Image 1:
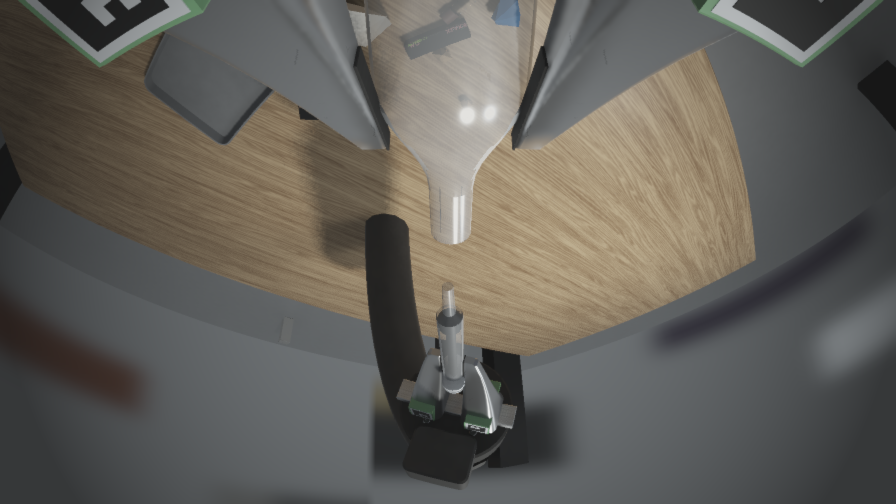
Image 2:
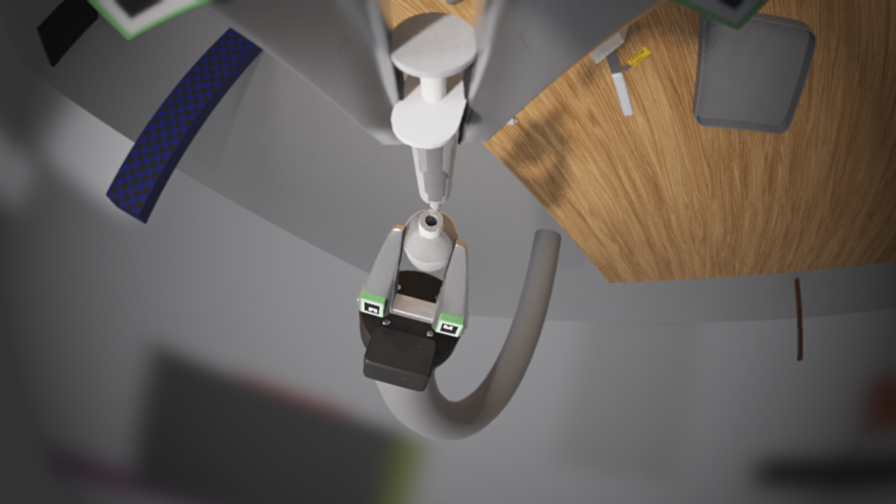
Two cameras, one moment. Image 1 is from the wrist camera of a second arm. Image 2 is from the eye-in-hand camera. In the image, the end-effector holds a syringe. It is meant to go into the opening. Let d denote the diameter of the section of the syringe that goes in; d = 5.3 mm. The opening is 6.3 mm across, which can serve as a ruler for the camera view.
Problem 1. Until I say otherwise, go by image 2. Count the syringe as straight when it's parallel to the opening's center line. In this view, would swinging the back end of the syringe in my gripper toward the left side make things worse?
Yes
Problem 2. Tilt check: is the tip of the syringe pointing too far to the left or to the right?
right
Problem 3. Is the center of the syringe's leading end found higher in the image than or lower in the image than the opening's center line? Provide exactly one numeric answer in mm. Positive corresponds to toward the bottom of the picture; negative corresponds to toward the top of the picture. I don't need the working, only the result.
-0.1
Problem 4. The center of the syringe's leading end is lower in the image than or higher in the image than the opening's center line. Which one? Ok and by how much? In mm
Higher, 0.1 mm
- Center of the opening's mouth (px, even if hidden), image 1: (450, 231)
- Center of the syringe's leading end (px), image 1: (447, 286)
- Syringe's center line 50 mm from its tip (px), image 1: (451, 350)
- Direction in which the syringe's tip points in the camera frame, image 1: [-0.03, -0.71, -0.70]
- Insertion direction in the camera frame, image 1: [0.00, -0.70, -0.71]
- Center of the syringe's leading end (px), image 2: (435, 204)
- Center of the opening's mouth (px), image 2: (431, 220)
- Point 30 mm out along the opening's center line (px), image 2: (432, 203)
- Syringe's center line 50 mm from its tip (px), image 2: (434, 153)
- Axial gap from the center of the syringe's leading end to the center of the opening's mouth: 27.6 mm
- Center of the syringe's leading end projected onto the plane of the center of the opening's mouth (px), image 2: (434, 220)
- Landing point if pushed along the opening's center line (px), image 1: (446, 230)
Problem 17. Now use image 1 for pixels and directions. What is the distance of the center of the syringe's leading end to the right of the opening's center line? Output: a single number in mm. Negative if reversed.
-1.2
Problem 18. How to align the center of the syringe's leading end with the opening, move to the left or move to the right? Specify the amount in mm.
Right, 1.2 mm
